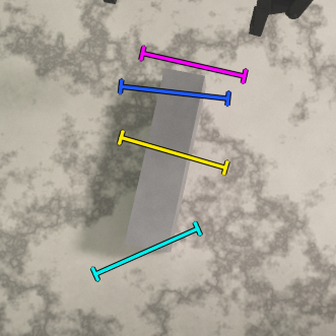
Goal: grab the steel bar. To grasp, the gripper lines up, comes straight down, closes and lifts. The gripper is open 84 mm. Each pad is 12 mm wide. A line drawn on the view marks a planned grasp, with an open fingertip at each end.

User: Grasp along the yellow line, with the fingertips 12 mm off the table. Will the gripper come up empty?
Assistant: No.
